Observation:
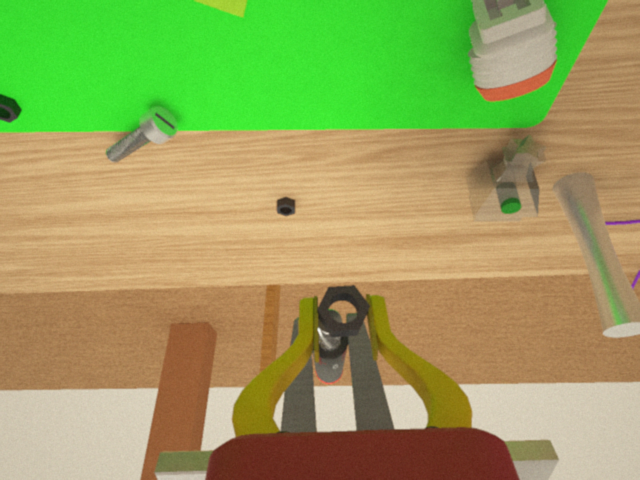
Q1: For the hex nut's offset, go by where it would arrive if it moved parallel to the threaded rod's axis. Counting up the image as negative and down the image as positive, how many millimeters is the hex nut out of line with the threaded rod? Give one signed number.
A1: -1 mm

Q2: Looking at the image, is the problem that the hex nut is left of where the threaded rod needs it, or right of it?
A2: It's right of it.

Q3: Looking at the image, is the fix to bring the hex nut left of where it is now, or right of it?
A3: The fix is to bring it left.
